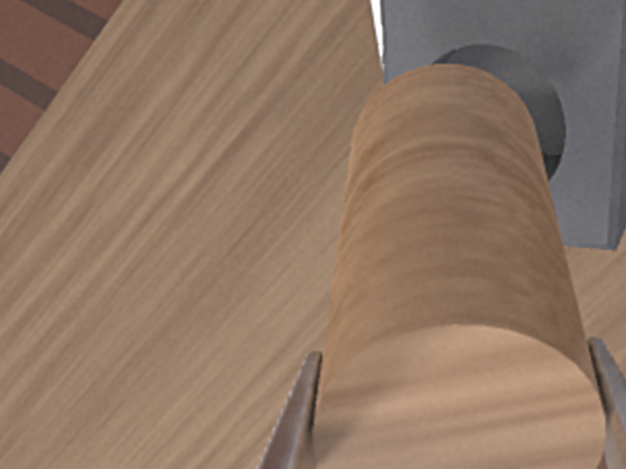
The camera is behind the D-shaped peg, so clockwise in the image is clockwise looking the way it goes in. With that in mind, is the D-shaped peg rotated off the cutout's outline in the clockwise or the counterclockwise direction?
It's rotated off in the counterclockwise direction.

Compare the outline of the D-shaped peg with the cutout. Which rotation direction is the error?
Counterclockwise

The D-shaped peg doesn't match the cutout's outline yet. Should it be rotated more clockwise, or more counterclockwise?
It should be rotated more clockwise.

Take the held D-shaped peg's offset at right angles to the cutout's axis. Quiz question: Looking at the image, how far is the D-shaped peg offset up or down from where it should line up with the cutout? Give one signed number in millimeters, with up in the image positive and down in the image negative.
+2.7 mm

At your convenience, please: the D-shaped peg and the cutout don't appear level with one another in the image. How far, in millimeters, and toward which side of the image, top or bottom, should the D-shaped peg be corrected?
Toward the bottom, 2.7 mm

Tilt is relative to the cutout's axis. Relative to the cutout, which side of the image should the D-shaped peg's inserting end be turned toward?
Right

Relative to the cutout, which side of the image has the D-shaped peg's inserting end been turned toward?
Left

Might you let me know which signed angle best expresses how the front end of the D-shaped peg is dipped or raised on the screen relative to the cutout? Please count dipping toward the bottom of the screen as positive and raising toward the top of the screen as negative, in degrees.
-8°

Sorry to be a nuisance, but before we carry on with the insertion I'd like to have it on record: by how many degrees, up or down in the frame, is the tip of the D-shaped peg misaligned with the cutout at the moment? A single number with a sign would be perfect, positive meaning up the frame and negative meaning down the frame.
+8°

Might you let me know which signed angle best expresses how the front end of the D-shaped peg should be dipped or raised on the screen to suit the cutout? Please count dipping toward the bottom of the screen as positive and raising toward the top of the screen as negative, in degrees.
+8°
